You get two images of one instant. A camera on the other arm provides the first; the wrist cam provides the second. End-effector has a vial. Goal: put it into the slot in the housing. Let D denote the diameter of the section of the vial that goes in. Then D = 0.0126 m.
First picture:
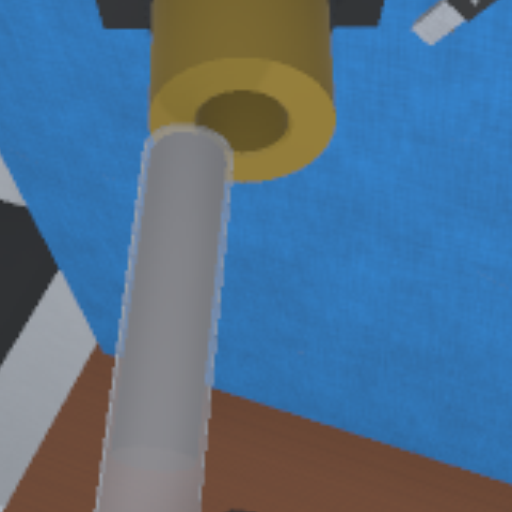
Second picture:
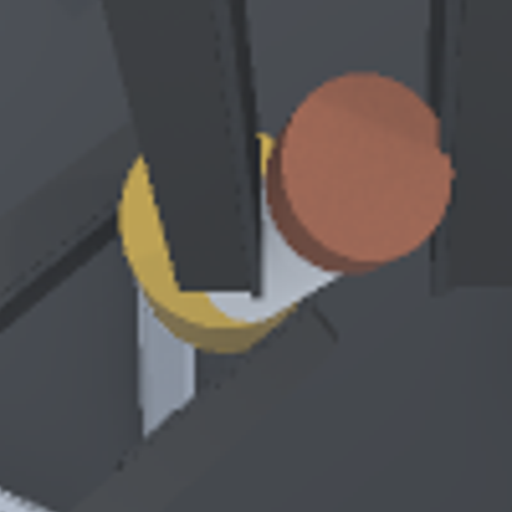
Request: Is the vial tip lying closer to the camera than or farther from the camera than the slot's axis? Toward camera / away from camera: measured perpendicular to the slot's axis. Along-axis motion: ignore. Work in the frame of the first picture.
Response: closer
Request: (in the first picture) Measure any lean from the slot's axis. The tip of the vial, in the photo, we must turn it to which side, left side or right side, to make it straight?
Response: left
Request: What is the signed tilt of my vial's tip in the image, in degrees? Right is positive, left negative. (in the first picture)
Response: 5°
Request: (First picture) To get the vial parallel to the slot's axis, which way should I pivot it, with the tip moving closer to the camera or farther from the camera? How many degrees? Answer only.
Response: 5 deg farther
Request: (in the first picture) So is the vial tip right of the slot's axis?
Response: no
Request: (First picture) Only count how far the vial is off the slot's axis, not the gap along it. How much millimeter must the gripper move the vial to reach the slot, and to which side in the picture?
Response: 7.5 mm to the right
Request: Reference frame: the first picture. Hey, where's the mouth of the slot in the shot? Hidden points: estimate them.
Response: [242, 125]
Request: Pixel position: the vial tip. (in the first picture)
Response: [189, 147]
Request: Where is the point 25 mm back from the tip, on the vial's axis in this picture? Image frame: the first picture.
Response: [170, 311]
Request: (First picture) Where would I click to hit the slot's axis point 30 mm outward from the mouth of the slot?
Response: [244, 308]
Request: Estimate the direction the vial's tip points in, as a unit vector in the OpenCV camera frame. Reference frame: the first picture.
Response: [0.07, -0.94, 0.34]
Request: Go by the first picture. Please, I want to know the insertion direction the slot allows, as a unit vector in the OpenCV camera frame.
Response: [-0.02, -0.91, 0.42]
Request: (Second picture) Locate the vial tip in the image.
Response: [246, 273]
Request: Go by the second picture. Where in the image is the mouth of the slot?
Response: [219, 225]
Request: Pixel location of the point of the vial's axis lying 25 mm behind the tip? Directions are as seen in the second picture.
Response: [273, 250]
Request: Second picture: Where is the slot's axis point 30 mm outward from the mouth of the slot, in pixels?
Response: [218, 184]
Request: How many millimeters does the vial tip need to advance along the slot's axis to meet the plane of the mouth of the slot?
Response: 5.2 mm
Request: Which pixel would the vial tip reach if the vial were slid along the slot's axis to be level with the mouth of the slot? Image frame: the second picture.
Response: [246, 278]
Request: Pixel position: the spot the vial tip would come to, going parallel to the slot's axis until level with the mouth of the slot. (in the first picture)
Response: [190, 118]
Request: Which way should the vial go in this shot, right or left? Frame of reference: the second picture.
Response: It should go left.
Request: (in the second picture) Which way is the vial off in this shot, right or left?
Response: It's off to the right.
